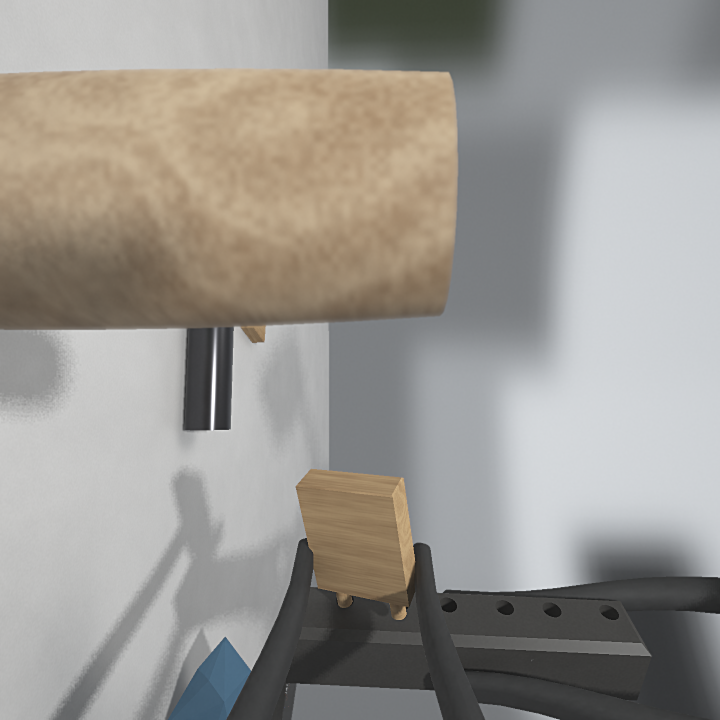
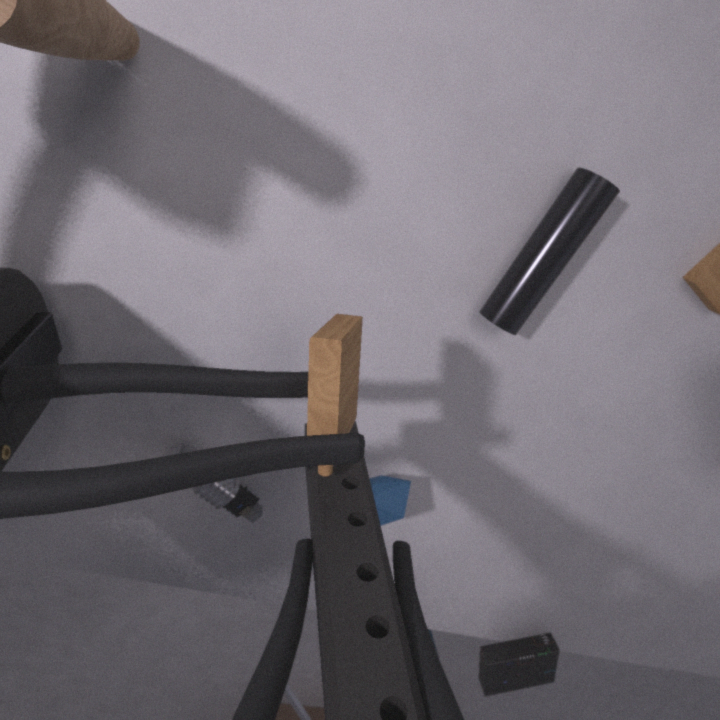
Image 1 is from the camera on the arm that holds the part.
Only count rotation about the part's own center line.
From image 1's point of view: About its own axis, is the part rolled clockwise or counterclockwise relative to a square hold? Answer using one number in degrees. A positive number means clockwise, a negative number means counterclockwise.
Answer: 21.0

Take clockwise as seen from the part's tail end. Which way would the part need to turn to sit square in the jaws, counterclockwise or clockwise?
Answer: counterclockwise

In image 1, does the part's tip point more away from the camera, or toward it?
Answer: away

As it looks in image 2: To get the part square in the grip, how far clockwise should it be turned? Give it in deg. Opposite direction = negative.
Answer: -21.0
